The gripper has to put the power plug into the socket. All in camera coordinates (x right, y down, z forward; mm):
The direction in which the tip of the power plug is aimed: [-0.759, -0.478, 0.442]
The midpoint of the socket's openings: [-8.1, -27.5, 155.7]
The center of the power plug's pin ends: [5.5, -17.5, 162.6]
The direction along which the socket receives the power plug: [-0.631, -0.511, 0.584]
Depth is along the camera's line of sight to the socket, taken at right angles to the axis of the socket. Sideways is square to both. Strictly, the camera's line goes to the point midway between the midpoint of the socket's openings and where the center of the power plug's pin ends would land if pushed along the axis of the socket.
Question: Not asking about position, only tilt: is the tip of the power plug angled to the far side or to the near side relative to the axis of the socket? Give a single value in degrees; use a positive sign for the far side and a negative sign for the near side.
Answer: -10
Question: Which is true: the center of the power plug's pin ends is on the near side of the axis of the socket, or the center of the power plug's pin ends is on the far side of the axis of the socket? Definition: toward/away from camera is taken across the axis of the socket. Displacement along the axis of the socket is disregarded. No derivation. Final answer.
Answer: far side
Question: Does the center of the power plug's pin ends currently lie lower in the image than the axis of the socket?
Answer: yes
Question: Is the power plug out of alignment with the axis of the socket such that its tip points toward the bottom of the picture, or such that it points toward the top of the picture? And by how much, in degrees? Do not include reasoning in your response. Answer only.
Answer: down, 5°
